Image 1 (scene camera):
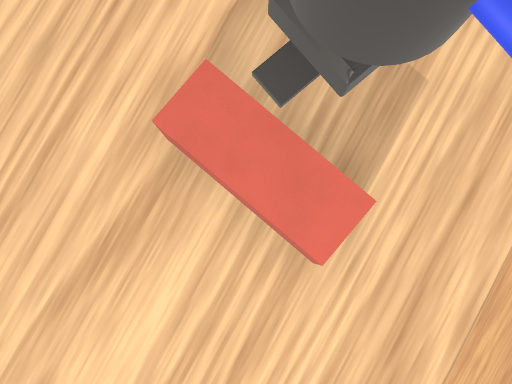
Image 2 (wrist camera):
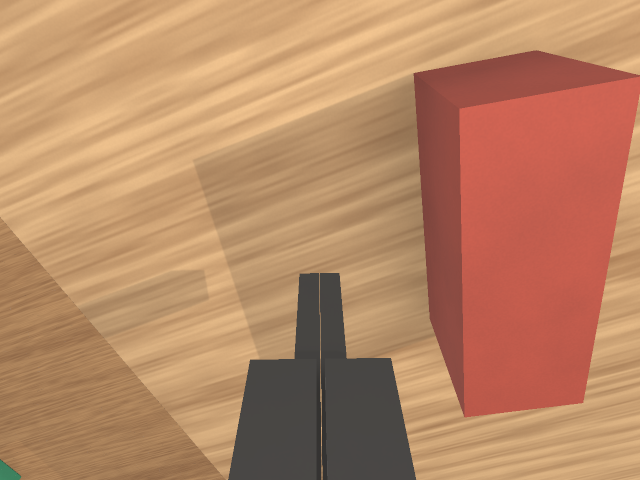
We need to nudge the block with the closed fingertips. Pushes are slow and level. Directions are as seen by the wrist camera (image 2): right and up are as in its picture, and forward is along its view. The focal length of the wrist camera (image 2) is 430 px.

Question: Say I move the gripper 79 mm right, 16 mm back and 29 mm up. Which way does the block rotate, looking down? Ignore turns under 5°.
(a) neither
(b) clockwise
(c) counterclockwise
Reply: b

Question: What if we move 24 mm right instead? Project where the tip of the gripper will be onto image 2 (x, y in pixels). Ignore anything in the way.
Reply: (383, 292)

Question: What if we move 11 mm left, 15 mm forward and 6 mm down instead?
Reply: (293, 301)

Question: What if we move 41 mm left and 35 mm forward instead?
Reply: (230, 282)
